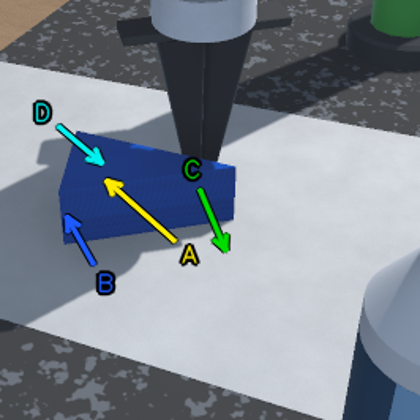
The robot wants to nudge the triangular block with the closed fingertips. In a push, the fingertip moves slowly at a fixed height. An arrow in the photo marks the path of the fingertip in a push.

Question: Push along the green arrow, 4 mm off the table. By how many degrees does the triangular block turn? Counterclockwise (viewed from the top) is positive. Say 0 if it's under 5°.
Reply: -32

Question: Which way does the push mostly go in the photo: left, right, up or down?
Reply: down

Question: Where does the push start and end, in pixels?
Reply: From (200, 190) to (225, 249)
